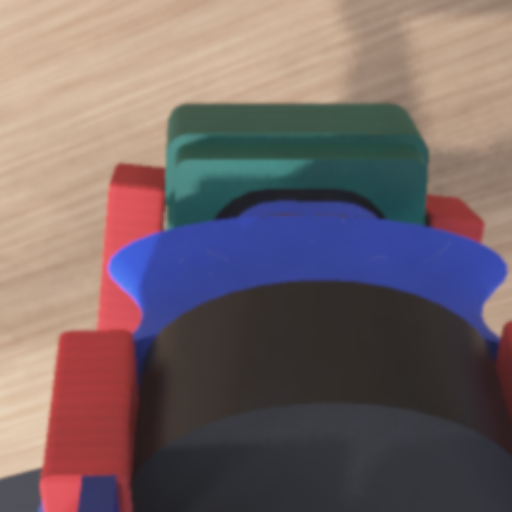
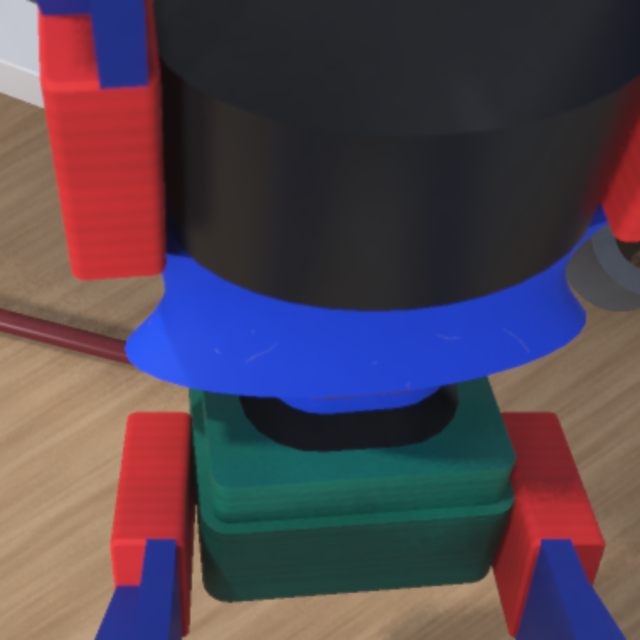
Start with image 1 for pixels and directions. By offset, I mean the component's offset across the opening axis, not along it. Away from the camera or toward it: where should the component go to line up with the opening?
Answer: Away from it
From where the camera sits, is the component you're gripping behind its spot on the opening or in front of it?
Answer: In front
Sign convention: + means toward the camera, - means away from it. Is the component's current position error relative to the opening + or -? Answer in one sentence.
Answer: The error is +.
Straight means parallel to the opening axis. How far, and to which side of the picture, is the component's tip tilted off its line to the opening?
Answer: 4° to the right
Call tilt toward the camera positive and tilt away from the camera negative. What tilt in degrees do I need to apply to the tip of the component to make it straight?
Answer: -9°
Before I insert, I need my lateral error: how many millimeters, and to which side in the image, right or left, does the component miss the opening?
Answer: 1.1 mm, right
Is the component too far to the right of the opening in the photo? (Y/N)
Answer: Y
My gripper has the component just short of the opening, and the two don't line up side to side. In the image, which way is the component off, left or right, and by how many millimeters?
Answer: Right, 1.1 mm
